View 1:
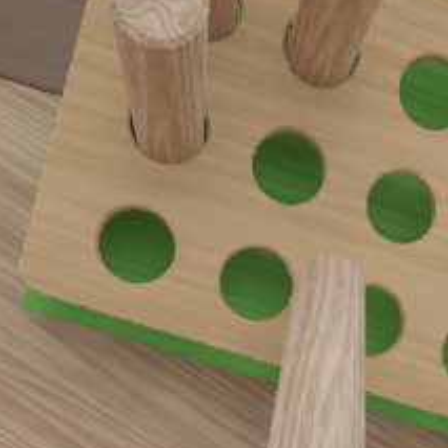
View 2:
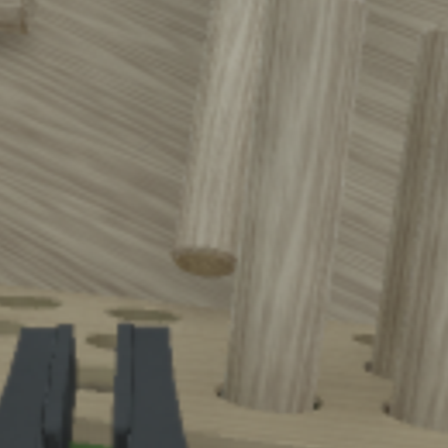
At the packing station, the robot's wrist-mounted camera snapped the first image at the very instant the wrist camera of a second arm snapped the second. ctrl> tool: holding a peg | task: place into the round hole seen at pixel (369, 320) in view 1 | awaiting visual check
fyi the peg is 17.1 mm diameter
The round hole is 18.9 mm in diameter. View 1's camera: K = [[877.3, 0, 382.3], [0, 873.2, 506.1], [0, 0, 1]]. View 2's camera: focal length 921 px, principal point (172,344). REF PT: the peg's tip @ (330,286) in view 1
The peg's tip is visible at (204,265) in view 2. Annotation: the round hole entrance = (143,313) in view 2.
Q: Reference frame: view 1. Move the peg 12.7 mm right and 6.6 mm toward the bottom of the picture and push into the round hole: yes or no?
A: No. Tilt the peg's tail end 10° right and 30° toward the top of the picture, pivoting on its tip. Then make that move, and push it straight in.
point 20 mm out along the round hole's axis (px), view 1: (386,312)
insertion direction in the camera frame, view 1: [-0.21, -0.11, 0.97]
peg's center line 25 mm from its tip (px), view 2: (217,175)
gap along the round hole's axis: 14.3 mm
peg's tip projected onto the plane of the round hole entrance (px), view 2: (198,322)
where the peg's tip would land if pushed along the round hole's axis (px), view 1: (322,293)
